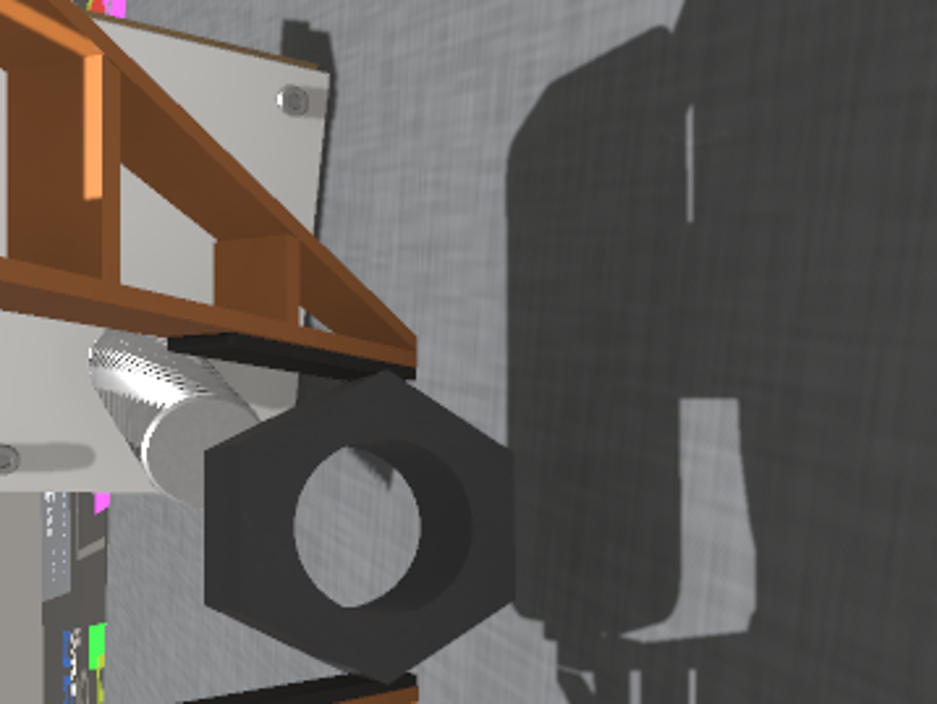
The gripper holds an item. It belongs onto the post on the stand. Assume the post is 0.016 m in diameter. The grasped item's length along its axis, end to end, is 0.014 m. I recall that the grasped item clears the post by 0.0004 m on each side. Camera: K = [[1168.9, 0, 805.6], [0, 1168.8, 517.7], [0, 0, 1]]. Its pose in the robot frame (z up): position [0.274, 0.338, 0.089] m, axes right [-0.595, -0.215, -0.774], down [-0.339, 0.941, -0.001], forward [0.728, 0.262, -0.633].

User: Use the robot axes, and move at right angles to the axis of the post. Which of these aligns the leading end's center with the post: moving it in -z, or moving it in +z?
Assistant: +z

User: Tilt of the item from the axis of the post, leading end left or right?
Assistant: Left

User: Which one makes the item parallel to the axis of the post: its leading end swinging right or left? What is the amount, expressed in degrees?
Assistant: Right, 5°

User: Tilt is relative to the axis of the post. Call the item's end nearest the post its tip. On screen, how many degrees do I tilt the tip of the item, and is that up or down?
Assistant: 19°, up

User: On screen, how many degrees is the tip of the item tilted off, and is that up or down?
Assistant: 19°, down

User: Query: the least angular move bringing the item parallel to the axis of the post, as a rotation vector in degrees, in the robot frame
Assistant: [0, 0, -20]

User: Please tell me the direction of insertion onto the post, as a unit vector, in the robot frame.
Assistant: [1.00, 0.00, 0.00]

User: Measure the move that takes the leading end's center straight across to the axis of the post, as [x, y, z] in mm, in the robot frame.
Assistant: [0.0, 6.5, 2.5]

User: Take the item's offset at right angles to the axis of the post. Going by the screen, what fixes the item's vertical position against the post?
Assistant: Bring it lower

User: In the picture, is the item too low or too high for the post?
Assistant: It's too high in the picture.

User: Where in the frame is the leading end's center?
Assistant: (340, 527)

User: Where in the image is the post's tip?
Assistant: (208, 452)

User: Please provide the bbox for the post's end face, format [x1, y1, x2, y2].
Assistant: [146, 399, 267, 504]

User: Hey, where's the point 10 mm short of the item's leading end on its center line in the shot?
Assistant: (374, 527)

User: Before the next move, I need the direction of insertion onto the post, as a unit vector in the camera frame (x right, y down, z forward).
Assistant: [-0.60, -0.34, 0.73]

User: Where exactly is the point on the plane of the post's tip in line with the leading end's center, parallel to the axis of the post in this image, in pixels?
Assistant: (233, 406)

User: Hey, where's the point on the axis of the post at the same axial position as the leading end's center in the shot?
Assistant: (308, 586)
